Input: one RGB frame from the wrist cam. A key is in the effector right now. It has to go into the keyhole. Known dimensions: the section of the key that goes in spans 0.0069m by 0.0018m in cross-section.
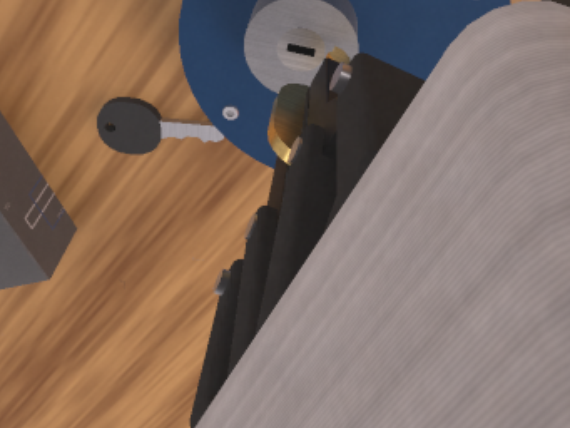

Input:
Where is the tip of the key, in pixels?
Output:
[336, 50]
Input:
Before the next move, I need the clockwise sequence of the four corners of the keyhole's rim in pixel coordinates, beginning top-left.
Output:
[288, 42], [315, 49], [314, 56], [286, 50]
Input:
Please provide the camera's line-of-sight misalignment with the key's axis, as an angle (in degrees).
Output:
25
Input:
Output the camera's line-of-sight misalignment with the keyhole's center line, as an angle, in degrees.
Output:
27
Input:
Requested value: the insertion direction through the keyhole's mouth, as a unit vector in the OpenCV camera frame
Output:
[0.00, -0.50, 0.87]
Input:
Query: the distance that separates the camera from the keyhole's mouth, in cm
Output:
16.3 cm
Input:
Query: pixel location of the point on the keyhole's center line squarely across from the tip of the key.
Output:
[300, 55]
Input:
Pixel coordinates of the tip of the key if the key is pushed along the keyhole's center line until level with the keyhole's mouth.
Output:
[337, 45]
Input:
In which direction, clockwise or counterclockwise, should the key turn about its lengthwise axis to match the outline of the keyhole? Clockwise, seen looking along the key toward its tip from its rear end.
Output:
counterclockwise
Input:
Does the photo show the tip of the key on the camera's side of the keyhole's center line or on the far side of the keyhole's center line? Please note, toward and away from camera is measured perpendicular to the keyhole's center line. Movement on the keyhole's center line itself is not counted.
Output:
camera's side
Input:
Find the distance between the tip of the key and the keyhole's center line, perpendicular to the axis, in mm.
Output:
9.6
